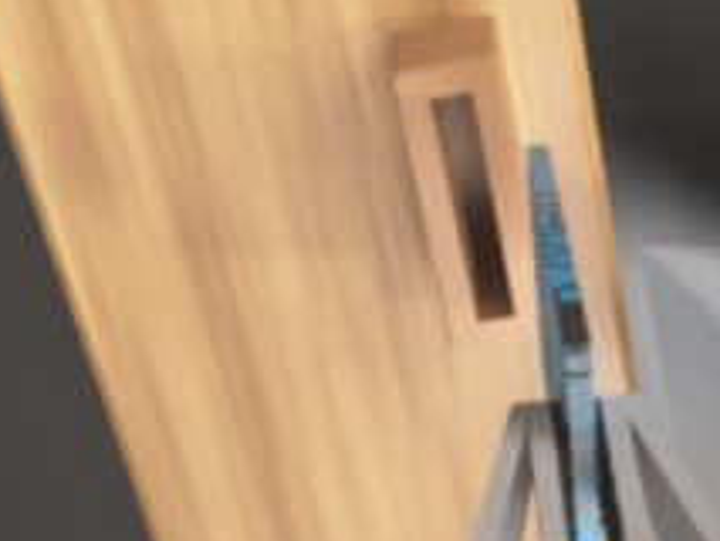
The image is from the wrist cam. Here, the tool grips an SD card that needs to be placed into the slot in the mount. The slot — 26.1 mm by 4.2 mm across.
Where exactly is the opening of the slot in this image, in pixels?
(474, 212)
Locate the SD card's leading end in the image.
(544, 256)
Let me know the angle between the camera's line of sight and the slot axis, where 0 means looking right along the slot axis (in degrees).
30
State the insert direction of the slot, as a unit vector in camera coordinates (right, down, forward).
[-0.02, -0.45, 0.89]
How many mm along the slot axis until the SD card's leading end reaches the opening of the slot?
9.7 mm
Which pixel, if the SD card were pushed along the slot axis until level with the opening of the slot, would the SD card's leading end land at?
(537, 205)
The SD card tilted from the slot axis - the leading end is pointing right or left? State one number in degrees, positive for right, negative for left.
-1
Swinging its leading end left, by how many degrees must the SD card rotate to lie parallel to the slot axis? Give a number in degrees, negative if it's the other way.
-1
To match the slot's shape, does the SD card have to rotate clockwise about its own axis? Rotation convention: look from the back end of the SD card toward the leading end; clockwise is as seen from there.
no
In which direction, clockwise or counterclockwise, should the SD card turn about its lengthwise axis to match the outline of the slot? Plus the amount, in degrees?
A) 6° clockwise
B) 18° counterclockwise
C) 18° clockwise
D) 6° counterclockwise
D
